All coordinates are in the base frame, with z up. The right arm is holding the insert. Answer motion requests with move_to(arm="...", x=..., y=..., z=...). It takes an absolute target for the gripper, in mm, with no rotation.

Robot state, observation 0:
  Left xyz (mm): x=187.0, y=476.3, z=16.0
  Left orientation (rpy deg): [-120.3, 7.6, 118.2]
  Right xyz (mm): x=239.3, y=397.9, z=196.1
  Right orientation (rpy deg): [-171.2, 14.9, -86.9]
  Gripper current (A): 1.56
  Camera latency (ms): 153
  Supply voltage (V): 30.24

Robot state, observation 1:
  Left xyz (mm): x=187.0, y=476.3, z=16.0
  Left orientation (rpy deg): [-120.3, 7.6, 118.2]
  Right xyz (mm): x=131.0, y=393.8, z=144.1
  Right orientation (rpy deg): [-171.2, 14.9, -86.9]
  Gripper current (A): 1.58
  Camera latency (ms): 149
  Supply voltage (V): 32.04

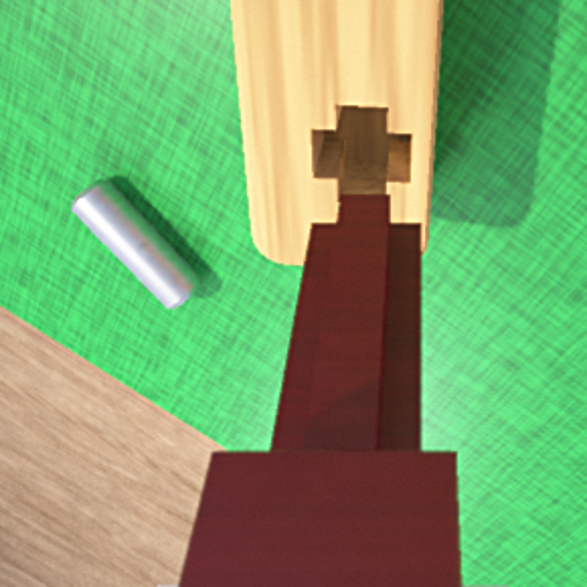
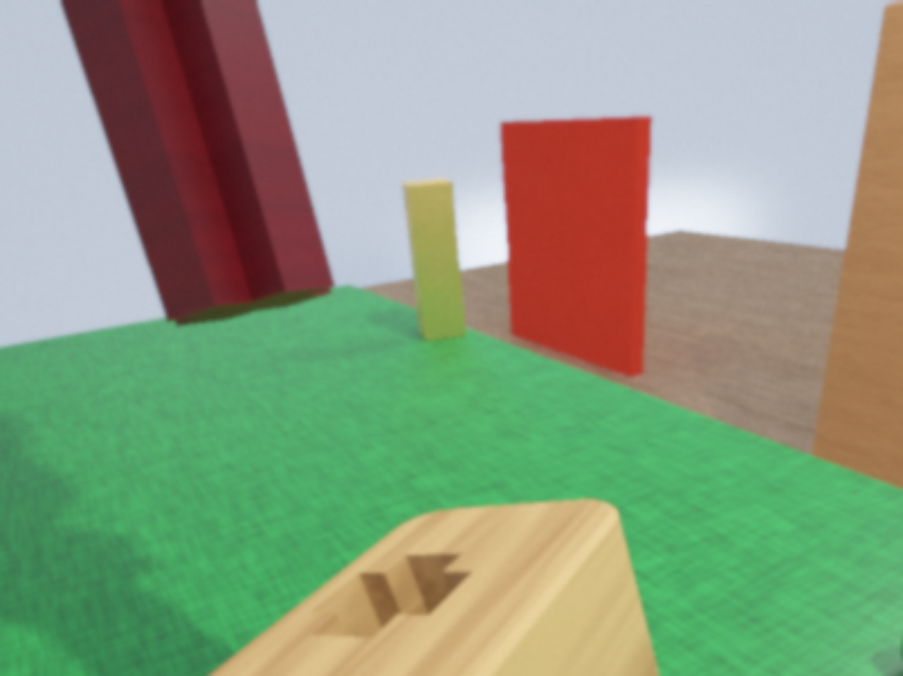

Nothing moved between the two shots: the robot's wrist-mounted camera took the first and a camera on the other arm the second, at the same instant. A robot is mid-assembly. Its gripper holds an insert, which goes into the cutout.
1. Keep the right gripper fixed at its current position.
move_to(arm="right", x=131.0, y=393.8, z=144.1)
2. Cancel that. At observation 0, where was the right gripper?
x=239.3, y=397.9, z=196.1
